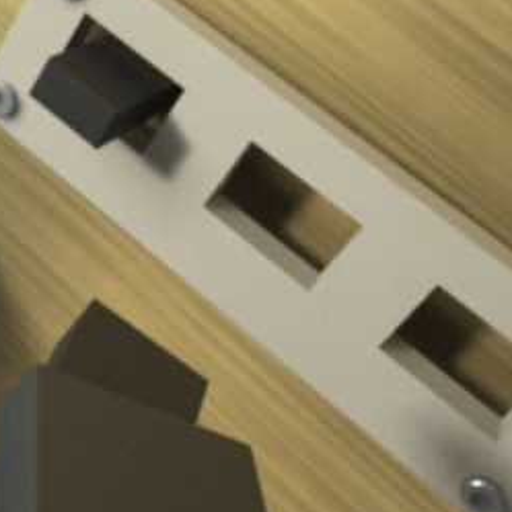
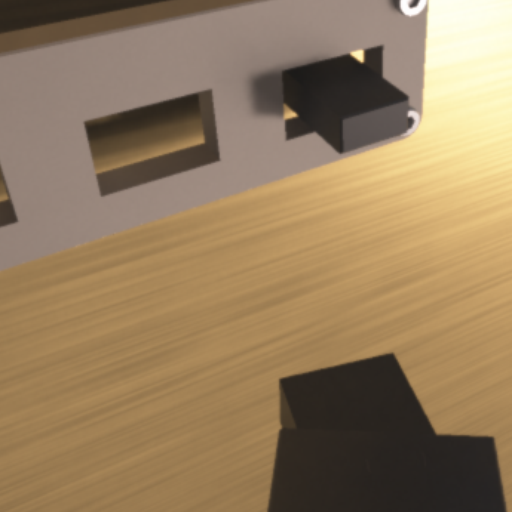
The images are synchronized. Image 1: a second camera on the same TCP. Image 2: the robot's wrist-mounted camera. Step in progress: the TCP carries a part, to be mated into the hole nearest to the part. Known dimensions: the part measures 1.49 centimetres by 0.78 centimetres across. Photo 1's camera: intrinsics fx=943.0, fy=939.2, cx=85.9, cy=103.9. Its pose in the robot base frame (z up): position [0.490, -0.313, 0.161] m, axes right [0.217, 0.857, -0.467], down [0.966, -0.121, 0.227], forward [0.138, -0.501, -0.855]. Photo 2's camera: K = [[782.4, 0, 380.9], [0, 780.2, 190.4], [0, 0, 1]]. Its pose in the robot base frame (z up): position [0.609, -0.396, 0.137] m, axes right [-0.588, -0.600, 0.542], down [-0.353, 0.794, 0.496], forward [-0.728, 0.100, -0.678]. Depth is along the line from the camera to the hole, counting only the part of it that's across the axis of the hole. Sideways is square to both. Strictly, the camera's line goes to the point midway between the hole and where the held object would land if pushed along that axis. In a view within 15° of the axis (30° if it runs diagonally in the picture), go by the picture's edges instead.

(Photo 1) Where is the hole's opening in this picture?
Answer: (280, 216)
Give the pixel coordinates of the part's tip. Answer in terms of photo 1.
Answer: (133, 358)
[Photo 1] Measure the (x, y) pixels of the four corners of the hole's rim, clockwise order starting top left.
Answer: (251, 140), (364, 227), (308, 291), (202, 206)
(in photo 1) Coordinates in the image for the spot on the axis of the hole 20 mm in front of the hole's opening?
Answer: (240, 261)
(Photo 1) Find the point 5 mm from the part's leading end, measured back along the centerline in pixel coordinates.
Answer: (120, 387)
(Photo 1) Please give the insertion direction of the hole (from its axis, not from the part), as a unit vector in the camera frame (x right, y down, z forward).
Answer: [0.47, -0.23, 0.85]
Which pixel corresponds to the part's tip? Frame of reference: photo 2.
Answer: (335, 384)
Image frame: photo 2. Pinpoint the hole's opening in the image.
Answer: (156, 142)
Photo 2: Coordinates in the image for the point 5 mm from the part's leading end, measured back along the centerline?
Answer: (348, 413)
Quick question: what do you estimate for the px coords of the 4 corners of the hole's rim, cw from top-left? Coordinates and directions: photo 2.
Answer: (83, 121), (211, 88), (220, 160), (101, 196)
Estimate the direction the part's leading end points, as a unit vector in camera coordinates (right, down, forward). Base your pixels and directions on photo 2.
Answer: [-0.35, -0.53, 0.77]
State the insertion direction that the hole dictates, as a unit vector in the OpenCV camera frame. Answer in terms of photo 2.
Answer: [-0.54, -0.50, 0.68]
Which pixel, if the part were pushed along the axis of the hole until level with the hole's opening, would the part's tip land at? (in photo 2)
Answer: (167, 163)
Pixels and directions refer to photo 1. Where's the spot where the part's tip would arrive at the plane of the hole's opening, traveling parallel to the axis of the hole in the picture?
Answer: (290, 189)
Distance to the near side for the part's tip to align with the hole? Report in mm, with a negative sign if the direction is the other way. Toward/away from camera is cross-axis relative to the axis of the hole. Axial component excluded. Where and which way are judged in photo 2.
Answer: +5.0
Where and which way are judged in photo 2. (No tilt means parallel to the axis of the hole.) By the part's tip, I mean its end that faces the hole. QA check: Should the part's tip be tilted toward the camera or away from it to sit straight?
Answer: The tip should be tilted 6° toward the camera.
